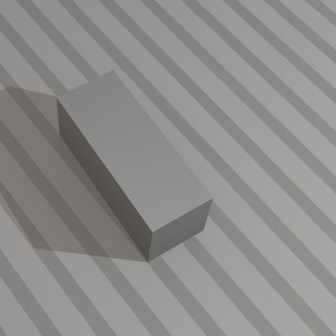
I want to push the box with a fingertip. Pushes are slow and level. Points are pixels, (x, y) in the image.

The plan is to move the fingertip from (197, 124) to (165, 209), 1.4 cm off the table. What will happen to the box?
It slides, and turns clockwise by about 25° (seen from above).

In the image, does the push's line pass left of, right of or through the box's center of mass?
Right of it

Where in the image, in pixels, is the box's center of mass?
(130, 163)
